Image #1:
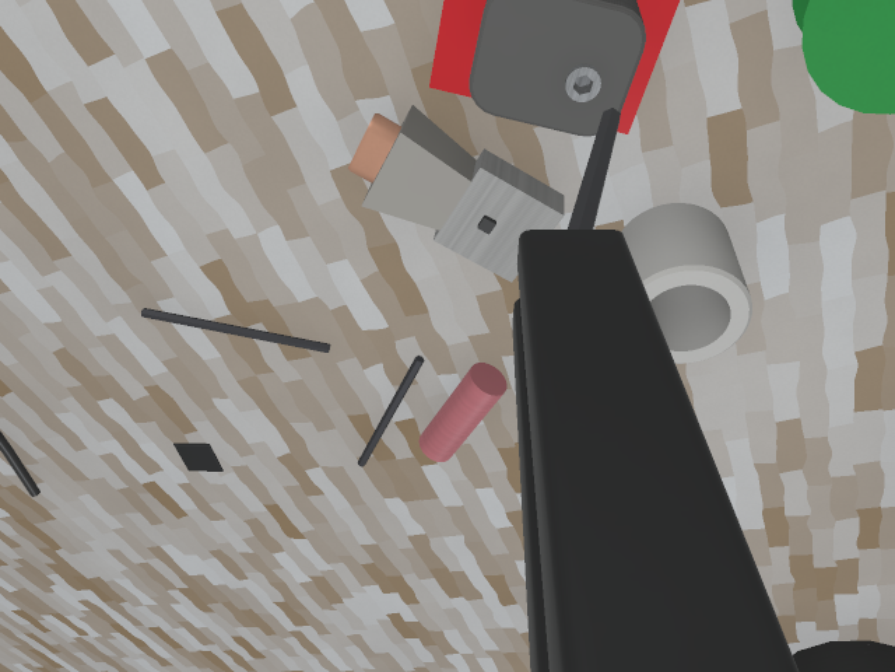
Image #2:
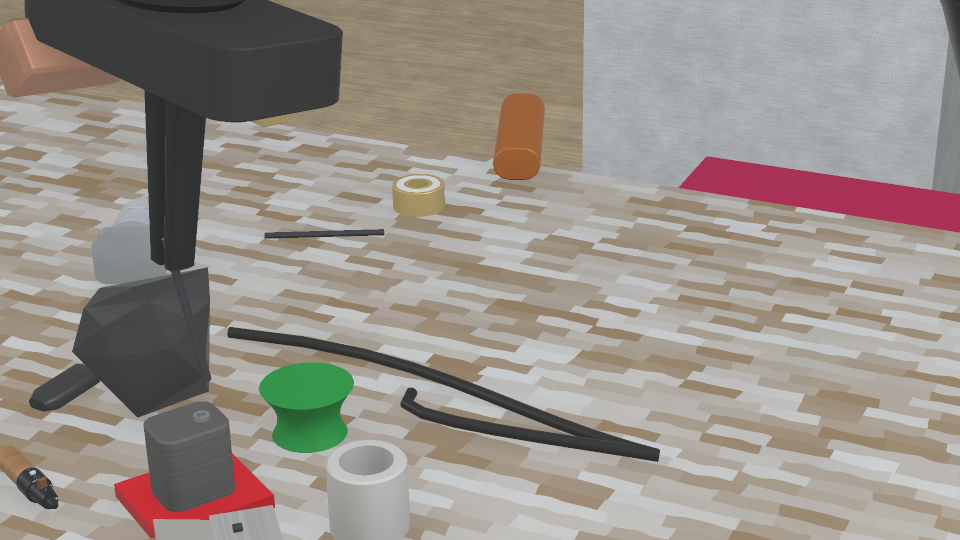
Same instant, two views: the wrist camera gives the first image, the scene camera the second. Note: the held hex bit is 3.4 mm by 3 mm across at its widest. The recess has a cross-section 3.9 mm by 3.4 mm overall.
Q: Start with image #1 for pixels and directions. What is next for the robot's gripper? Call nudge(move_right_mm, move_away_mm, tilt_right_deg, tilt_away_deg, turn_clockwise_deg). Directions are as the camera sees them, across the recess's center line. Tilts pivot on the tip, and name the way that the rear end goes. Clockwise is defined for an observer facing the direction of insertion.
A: nudge(-4.3, -1.2, 8, 5, 11)
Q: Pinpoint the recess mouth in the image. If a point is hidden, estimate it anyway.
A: (583,85)
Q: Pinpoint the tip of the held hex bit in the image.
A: (611,116)
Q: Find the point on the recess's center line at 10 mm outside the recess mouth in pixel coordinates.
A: (584,105)
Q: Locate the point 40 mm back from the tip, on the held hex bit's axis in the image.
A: (581,224)
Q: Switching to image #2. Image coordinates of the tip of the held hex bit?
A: (207,380)
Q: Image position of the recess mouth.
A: (201,414)
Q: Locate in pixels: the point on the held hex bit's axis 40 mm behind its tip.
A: (182,295)
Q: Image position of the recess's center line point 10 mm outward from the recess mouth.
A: (199,392)
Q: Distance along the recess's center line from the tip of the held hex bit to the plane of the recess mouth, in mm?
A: 14.1 mm
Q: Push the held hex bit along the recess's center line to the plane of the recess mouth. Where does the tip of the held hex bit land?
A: (210,410)
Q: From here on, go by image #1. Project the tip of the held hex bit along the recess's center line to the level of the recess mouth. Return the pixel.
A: (607,86)
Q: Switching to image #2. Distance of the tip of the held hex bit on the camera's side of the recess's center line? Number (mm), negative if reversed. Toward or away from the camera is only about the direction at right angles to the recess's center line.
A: -2.3
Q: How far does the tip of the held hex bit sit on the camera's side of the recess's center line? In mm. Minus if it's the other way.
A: -2.3
